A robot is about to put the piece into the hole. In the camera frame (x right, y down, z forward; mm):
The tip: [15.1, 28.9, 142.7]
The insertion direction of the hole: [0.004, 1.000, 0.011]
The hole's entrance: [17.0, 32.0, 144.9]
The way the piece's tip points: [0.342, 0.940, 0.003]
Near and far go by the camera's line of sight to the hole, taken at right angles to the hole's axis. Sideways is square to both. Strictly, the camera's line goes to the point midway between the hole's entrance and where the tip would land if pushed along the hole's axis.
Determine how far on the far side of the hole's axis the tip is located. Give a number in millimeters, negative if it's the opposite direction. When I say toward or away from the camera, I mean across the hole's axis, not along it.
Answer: -2.3
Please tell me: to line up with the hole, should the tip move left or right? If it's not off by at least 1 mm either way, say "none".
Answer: Right
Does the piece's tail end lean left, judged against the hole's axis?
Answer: Yes
